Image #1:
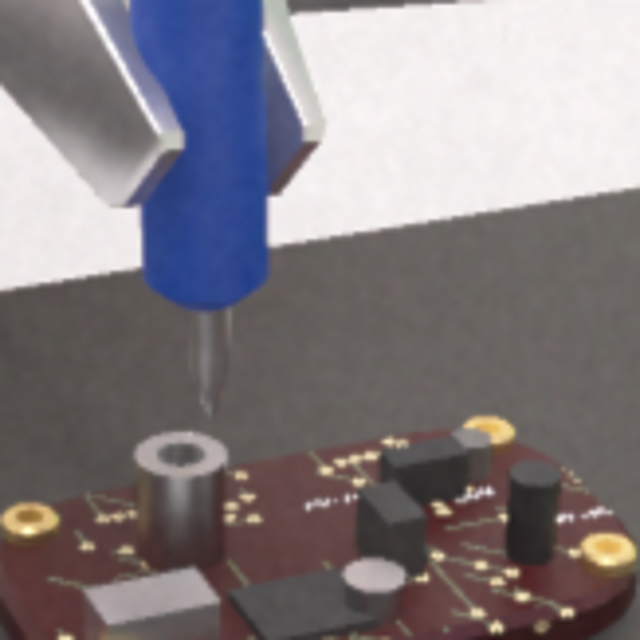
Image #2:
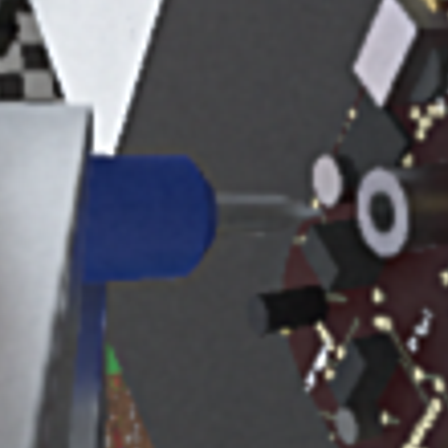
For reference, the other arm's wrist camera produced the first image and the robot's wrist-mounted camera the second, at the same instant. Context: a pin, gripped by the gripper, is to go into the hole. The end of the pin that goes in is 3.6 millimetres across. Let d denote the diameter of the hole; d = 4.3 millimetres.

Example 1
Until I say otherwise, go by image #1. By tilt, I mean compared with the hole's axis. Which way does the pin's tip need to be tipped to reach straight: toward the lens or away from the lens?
Toward the lens, by 5°.
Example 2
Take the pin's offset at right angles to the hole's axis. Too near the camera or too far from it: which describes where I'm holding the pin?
Too near the camera.
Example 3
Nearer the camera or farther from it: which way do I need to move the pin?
Farther from it.
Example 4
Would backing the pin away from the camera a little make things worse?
No
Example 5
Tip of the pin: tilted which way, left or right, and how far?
2° to the right
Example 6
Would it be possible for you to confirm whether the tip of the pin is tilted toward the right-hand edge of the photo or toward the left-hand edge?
It is tilted toward the right-hand edge.
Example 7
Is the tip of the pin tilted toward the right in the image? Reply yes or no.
yes
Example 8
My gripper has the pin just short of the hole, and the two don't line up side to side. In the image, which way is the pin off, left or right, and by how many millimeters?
Right, 2.6 mm
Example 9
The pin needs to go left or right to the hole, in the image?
Left
